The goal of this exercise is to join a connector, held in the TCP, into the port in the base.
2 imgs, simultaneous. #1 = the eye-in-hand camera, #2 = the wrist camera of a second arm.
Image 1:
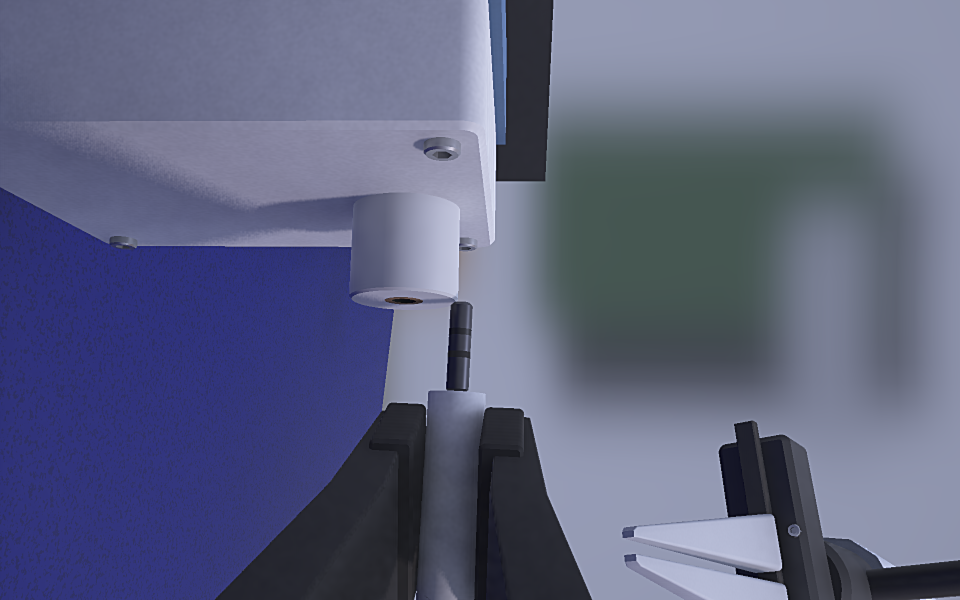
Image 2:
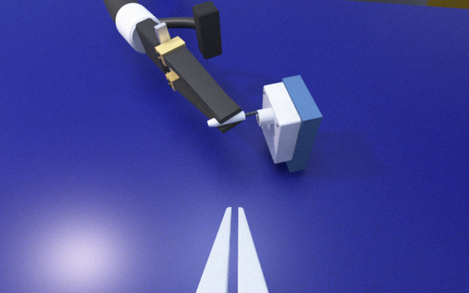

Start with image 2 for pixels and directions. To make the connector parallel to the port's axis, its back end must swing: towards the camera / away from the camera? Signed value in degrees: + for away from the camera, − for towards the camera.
-1
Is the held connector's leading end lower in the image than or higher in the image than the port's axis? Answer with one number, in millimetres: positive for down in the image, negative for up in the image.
-7
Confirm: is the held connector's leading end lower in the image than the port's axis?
no
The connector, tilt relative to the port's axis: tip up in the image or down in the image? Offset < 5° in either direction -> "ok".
ok
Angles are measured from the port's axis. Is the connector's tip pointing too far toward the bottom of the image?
No
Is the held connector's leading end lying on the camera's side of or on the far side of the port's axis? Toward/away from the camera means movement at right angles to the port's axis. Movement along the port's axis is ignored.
camera's side
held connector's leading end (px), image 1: (461, 302)
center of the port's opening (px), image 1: (403, 300)
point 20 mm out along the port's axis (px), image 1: (399, 428)
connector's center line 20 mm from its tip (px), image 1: (454, 432)
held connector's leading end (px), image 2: (257, 112)
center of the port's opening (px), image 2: (258, 118)
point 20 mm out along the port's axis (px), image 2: (239, 122)
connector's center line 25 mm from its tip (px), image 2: (233, 117)
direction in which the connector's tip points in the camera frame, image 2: [0.97, -0.24, 0.06]
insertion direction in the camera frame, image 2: [0.97, -0.21, 0.08]
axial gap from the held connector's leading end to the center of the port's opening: 0 mm
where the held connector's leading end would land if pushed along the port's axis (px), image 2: (257, 111)
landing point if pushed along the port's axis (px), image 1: (461, 299)
